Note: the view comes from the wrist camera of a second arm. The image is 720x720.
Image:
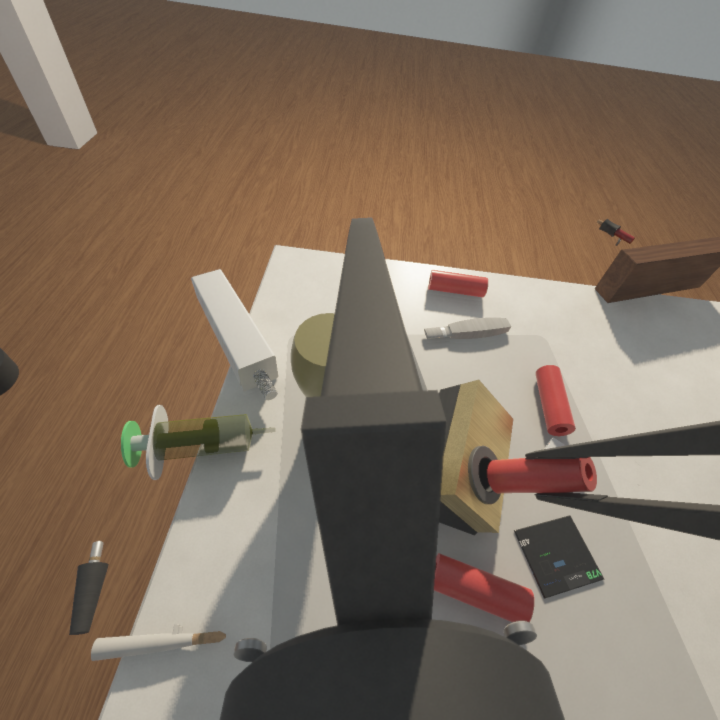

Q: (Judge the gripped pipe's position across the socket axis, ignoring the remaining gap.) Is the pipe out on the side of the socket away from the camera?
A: Yes

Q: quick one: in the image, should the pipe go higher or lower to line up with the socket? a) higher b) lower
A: a

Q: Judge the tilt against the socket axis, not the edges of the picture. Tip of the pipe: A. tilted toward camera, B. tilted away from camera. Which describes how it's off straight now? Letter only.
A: B
